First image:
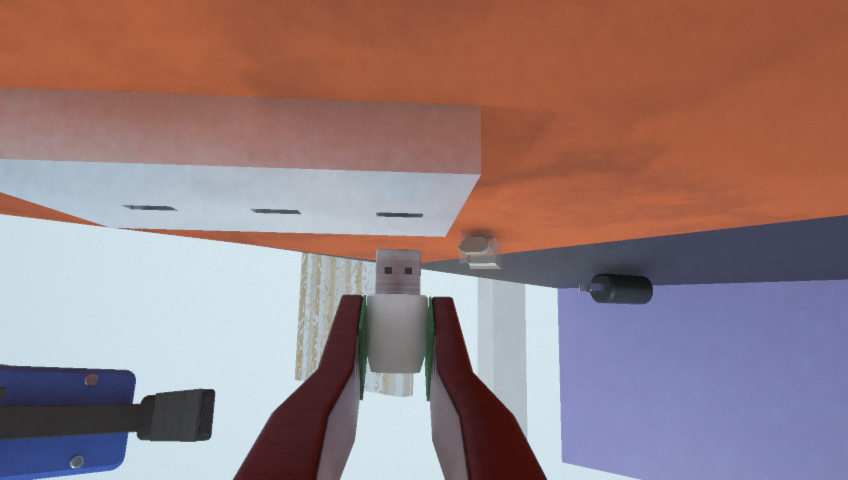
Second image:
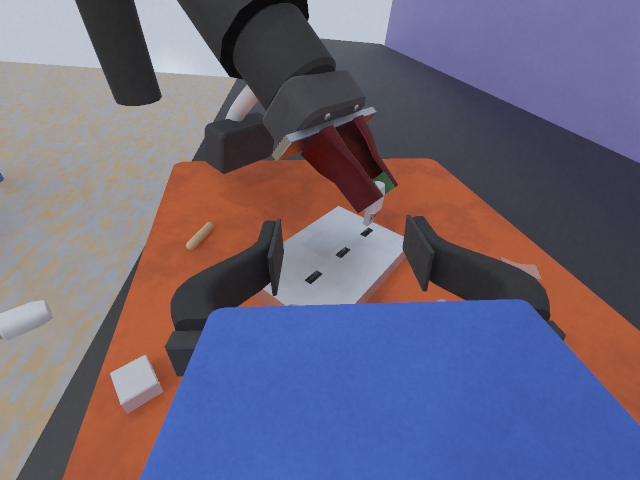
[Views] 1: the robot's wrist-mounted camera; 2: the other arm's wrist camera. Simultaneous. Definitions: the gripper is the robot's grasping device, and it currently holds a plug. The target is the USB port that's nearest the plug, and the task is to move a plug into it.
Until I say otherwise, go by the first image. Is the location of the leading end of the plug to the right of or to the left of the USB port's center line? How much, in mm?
0 mm
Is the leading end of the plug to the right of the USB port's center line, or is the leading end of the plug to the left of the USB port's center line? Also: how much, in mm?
0 mm
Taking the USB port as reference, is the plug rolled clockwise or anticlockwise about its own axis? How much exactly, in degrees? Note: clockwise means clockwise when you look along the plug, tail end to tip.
0°
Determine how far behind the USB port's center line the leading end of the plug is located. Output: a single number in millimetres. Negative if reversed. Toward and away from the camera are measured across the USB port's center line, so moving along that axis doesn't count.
0
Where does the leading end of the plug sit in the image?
(398, 250)
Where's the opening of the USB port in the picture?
(399, 215)
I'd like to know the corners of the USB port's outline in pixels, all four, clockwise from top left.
(376, 212), (423, 213), (422, 217), (376, 216)
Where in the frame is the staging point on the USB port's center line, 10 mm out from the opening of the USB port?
(398, 251)
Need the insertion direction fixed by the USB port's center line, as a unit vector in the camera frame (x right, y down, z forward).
[0.02, -0.99, 0.16]
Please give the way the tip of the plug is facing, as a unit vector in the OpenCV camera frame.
[0.02, -0.99, 0.16]
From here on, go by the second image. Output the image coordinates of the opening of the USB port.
(366, 232)
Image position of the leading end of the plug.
(369, 222)
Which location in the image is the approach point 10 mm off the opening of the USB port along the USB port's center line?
(369, 221)
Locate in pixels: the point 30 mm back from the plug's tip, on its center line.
(376, 187)
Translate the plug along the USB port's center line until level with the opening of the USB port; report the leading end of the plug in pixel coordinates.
(366, 232)
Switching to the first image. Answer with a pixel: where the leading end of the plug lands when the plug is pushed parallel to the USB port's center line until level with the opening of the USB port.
(399, 215)
